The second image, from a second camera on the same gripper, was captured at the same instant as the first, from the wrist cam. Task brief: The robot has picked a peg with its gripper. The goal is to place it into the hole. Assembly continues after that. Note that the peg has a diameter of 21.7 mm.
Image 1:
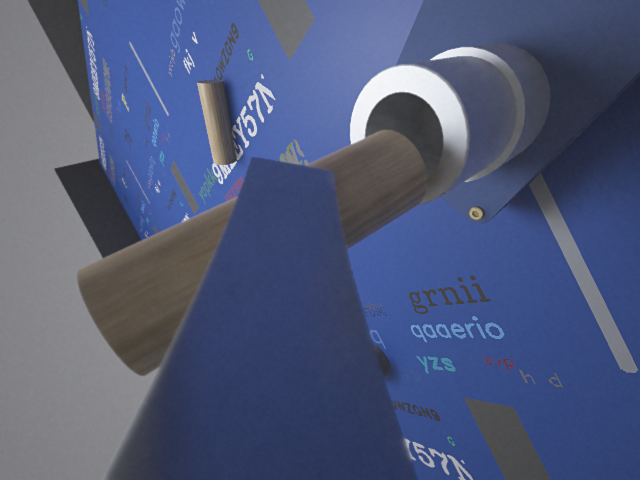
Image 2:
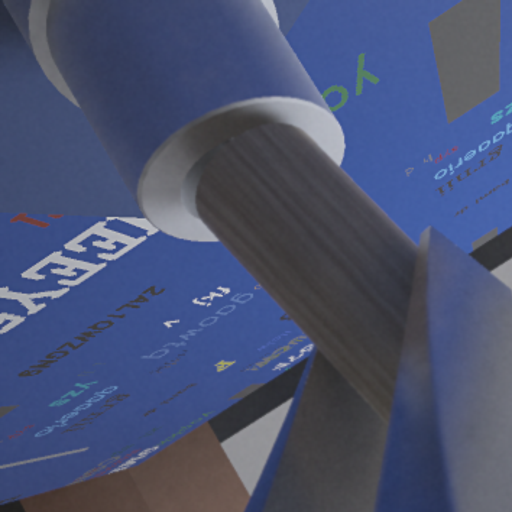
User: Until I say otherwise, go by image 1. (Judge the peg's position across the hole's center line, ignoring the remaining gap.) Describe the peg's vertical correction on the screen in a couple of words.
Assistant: Move it up
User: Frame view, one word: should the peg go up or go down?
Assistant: up
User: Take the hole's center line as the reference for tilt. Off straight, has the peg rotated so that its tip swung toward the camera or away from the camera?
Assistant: Toward the camera
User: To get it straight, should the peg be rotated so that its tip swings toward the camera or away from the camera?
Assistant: Away from the camera
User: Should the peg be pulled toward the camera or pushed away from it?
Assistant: pulled
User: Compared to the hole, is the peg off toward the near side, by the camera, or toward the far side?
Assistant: Toward the far side, 1.4 mm.
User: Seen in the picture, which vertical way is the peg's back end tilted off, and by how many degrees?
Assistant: Down, 3°
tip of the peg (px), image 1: [393, 171]
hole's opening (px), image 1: [400, 141]
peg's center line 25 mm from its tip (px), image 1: [316, 212]
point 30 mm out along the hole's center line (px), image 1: [317, 173]
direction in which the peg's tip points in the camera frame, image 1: [0.80, -0.47, 0.38]
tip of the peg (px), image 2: [261, 183]
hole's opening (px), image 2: [254, 181]
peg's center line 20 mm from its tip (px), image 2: [343, 270]
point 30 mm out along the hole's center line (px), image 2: [342, 325]
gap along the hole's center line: 5.0 mm
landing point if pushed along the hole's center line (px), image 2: [245, 157]
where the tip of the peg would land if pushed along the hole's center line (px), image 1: [404, 166]
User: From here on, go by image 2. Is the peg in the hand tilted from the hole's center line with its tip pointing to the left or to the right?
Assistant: left
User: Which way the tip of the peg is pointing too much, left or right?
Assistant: It points too much to the left.
